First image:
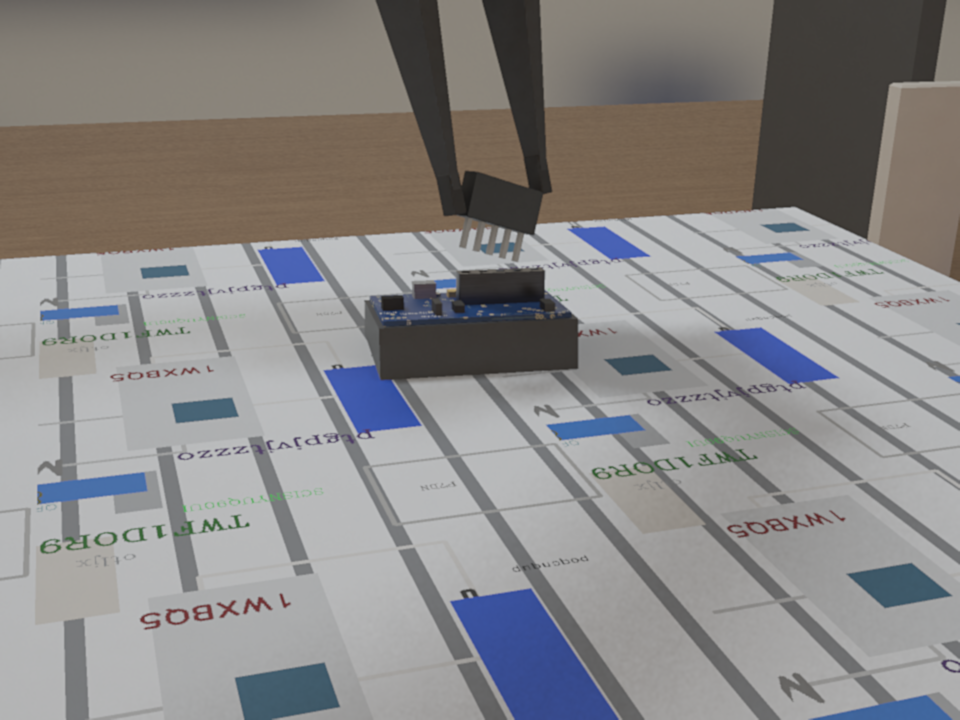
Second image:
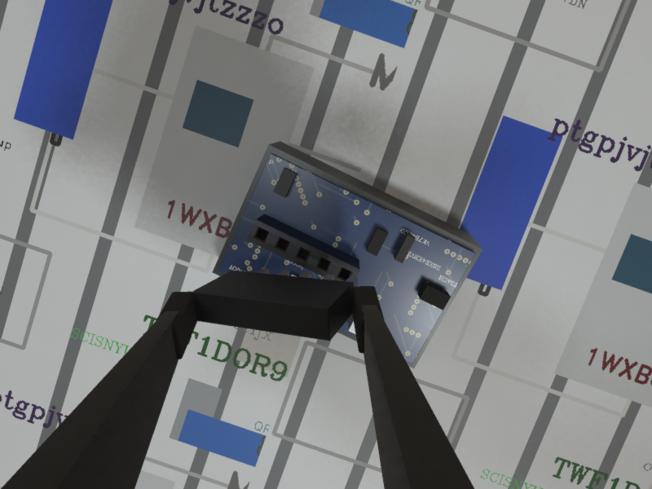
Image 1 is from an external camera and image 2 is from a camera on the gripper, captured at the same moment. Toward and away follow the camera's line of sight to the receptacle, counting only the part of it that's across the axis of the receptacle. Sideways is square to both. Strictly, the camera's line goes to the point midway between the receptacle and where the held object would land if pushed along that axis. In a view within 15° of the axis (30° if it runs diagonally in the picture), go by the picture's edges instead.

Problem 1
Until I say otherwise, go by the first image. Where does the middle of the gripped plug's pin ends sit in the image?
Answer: [489, 255]

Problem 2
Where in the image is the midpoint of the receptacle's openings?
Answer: [500, 270]

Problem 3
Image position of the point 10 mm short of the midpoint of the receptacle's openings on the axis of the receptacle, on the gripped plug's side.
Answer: [500, 248]

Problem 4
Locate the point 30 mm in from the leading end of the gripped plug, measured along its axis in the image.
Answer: [503, 190]

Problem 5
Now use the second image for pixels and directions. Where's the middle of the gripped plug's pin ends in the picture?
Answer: [308, 275]

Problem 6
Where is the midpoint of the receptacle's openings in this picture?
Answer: [303, 254]

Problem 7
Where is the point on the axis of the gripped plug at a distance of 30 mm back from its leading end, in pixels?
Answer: [264, 309]

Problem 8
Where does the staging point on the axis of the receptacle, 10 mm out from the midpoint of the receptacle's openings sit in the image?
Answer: [299, 261]

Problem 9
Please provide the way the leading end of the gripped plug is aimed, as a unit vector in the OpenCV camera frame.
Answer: [0.37, -0.24, 0.90]

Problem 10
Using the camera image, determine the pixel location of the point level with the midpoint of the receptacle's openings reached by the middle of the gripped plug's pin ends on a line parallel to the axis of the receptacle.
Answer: [310, 270]

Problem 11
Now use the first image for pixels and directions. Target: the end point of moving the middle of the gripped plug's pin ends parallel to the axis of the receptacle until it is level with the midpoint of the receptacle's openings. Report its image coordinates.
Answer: [488, 269]

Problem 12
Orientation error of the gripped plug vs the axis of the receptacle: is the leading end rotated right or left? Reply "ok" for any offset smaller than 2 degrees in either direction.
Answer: left

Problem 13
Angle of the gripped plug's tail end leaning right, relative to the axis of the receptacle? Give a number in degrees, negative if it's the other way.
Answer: 12.0

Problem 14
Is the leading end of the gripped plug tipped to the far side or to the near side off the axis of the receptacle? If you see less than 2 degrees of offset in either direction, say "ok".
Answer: near side

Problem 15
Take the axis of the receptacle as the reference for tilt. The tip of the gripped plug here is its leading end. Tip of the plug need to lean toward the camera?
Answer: No

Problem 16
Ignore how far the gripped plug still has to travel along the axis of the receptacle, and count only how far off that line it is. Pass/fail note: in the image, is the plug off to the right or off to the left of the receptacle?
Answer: Off to the left

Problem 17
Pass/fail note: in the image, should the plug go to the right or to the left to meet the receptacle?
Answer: To the right

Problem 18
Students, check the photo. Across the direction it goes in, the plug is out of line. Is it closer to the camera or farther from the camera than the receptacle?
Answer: Farther

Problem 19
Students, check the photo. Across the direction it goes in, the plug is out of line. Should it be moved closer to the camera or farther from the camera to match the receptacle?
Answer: Closer

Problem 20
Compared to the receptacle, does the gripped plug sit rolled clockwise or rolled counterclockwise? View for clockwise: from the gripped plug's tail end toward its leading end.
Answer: counterclockwise

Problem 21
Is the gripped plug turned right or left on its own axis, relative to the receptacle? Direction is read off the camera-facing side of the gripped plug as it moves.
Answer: right

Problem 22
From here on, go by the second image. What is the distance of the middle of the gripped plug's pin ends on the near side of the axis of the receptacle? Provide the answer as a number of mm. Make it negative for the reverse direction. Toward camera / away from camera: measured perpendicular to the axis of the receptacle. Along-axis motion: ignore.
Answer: -4.3

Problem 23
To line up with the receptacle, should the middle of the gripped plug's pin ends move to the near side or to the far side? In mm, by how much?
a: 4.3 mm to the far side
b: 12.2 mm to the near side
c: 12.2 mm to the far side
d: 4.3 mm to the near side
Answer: d
